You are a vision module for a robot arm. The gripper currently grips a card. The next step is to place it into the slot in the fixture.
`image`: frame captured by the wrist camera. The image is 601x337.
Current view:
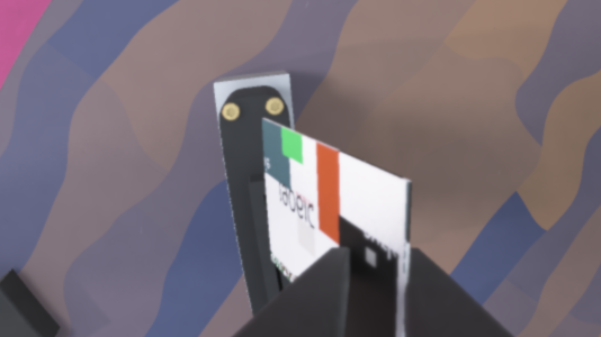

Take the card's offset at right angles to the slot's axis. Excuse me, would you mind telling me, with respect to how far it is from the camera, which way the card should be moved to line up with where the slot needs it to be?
Farther from the camera
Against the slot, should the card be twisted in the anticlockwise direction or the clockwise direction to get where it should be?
anticlockwise
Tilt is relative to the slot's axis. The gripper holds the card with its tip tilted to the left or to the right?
The tip is tilted to the left.
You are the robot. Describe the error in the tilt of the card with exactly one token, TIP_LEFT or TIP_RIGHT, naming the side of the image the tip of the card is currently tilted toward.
TIP_LEFT
